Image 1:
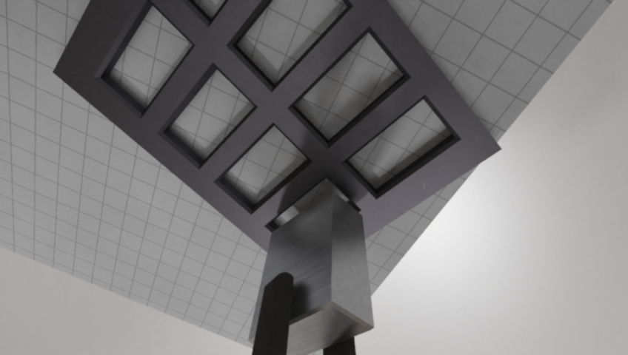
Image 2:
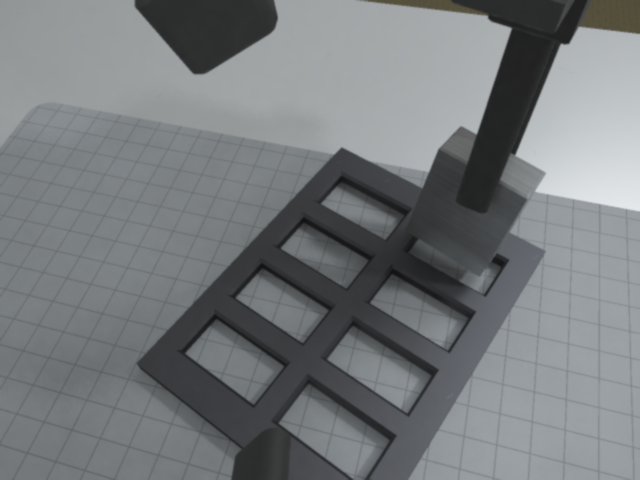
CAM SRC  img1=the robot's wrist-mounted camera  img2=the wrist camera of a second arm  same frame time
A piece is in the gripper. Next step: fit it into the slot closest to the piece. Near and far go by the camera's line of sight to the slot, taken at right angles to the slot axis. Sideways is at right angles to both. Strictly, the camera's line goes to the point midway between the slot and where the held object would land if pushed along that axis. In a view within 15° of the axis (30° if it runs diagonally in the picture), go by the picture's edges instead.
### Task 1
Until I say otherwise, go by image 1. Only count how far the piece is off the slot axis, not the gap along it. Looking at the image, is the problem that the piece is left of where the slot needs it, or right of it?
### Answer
It's right of it.
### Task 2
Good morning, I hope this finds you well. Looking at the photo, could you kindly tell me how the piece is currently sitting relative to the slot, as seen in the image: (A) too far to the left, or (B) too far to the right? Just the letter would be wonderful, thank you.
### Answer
B
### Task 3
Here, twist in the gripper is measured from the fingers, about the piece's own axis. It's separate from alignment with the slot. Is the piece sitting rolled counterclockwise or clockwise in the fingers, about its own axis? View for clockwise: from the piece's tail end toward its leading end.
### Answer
Clockwise
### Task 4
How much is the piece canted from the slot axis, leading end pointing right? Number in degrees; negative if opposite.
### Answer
-5
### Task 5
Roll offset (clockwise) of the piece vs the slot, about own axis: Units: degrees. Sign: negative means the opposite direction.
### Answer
1
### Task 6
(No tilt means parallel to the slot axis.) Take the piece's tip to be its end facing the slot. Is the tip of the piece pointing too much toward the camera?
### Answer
Yes
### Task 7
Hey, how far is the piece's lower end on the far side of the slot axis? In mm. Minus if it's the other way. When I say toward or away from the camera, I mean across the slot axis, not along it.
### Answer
-2.6
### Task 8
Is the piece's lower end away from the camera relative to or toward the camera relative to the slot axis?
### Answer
Toward
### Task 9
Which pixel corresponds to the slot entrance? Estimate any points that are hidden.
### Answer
[311, 218]
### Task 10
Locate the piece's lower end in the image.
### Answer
[315, 222]
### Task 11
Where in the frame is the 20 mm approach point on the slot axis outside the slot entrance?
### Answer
[304, 248]
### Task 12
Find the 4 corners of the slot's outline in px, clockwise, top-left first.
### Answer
[267, 226], [326, 179], [357, 209], [297, 252]
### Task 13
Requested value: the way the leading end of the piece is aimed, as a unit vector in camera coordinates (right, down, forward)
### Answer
[0.05, -0.60, 0.80]
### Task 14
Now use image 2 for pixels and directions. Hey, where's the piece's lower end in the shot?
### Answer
[451, 242]
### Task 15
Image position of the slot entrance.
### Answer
[455, 254]
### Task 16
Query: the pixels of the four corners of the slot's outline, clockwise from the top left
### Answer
[429, 219], [505, 260], [484, 293], [406, 249]
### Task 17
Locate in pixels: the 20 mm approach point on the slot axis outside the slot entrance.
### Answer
[464, 226]
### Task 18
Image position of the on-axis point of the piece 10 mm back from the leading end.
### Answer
[459, 225]
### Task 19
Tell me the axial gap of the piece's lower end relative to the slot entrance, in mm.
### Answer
6.2
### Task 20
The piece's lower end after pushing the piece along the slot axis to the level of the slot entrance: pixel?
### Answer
[448, 250]
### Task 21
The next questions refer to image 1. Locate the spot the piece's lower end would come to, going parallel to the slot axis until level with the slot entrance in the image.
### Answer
[317, 214]
